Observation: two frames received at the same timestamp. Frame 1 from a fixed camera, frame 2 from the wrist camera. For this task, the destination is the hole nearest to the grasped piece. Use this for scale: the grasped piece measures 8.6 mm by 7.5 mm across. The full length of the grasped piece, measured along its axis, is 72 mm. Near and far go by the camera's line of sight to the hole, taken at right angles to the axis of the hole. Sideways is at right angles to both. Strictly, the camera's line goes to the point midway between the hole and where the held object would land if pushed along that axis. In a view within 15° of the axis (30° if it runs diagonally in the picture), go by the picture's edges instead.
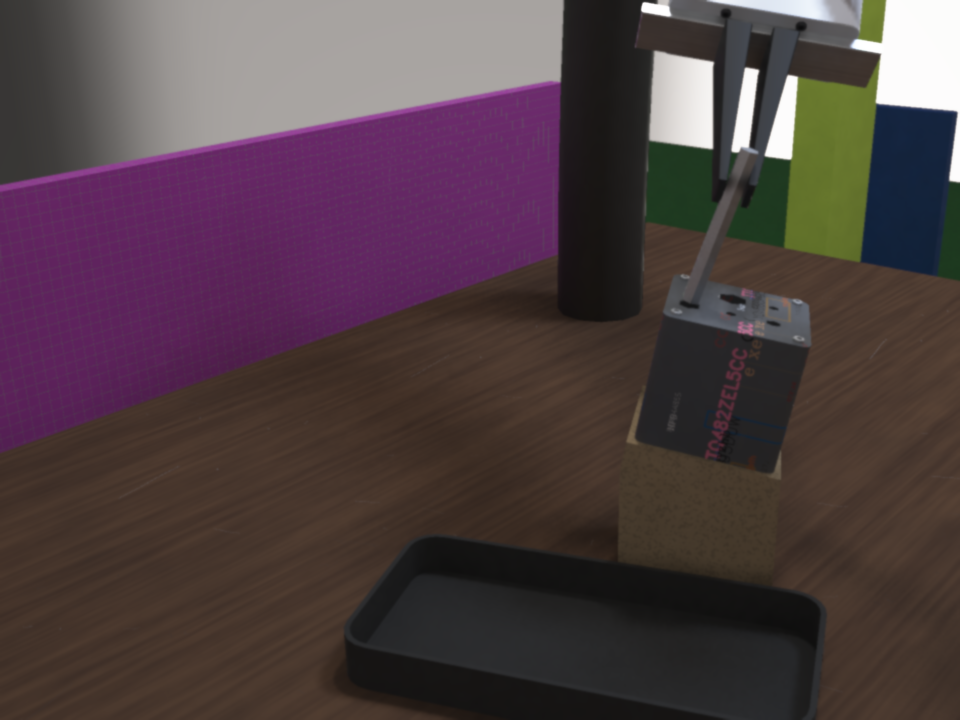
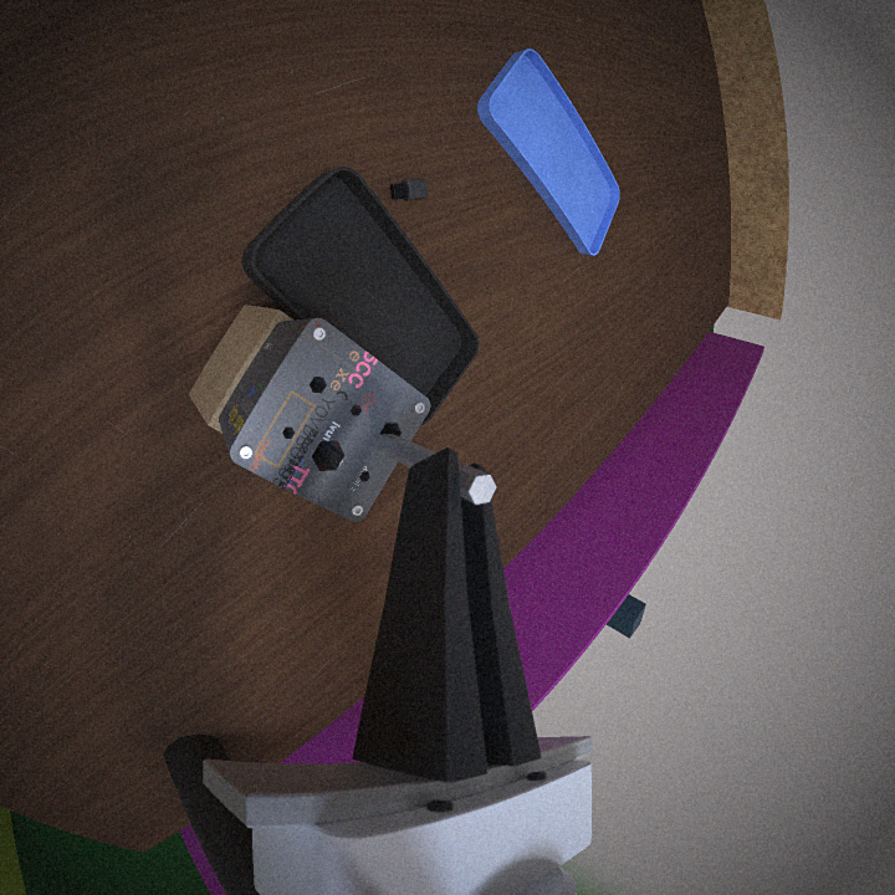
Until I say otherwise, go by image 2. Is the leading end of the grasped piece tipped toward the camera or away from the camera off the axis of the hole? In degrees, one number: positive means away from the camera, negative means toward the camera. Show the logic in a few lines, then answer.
Leading end at (386, 442)
50 mm back along its center line: (443, 470)
If it were straight, that would be at (457, 482)
The difference has a component of 16.3 px toward the camera
At about 2.51 px/mm, that's 16.3 / 2.51 = 6.5 mm
Its rear end leans asin(6.5 / 50) = 7° that way, so its leading end points away from the camera
So: 7

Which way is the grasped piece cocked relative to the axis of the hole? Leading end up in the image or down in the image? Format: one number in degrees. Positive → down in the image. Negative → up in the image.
1

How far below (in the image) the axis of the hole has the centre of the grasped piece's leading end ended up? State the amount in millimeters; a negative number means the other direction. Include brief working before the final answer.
Leading end at (386, 442), hole at (391, 433)
Gap along the axis ≈ 0.7 mm
Pushed straight in, it lands at (385, 442)
Its miss has a component of 10.6 px down in the image
Scale that way ≈ 2.45 px/mm
Offset = 10.6 / 2.45 = 4.3 mm
So: 4.3
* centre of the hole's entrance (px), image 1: (689, 304)
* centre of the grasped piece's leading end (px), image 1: (690, 300)
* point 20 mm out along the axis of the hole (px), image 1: (699, 262)
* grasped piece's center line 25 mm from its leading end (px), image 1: (710, 249)
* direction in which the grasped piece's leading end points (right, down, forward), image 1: [-0.27, 0.86, 0.43]
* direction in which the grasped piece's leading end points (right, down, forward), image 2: [-0.48, -0.18, 0.86]
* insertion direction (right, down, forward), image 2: [-0.56, -0.25, 0.79]
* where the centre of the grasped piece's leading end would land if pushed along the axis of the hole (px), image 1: (689, 301)

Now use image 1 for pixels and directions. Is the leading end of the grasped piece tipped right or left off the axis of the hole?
left

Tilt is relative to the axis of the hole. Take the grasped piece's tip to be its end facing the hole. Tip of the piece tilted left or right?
Left
